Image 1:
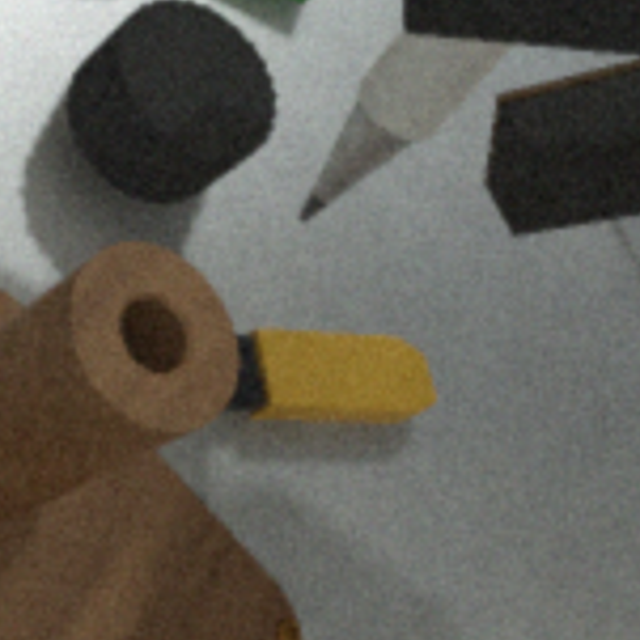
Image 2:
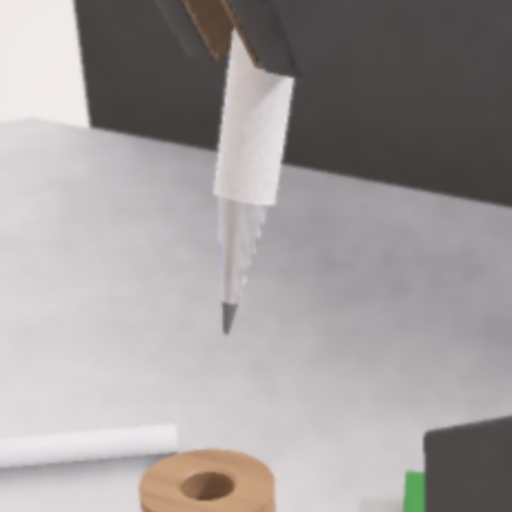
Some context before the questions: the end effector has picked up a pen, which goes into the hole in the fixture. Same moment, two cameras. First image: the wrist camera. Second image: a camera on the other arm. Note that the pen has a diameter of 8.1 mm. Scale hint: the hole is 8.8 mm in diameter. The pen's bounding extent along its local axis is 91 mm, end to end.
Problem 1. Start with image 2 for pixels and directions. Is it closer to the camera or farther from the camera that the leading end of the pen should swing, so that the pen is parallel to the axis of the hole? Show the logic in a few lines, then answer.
If it were straight, the pen would be seen about 67° from end-on
It's seen about 74° from end-on
Its rear end leans 74 - 67 = 7° farther from the camera, so its leading end points closer to the camera
Answer: Farther
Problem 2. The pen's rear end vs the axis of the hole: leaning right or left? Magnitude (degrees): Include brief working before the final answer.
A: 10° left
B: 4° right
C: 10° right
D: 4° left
Leading end at [226, 333]
30 mm back along its center line: [256, 104]
If it were straight, that would be at [215, 103]
The difference has a component of 42.9 px right
At about 8.01 px/mm, that's 42.9 / 8.01 = 5.4 mm
Its rear end leans asin(5.4 / 30) = 10° that way, so its leading end points left
Answer: C
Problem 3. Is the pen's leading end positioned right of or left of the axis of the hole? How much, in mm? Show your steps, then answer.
Leading end at [226, 333], hole at [207, 483]
Gap along the axis ≈ 26.3 mm
Pushed straight in, it lands at [233, 486]
Its miss has a component of 25.6 px right
Scale that way ≈ 6.18 px/mm
Offset = 25.6 / 6.18 = 4.1 mm
Answer: Right, 4.1 mm
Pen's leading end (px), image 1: [301, 219]
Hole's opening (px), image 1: [156, 333]
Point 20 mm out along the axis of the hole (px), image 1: [254, 272]
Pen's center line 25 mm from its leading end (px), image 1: [434, 62]
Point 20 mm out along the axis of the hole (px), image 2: [199, 371]
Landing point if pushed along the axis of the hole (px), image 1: [168, 304]
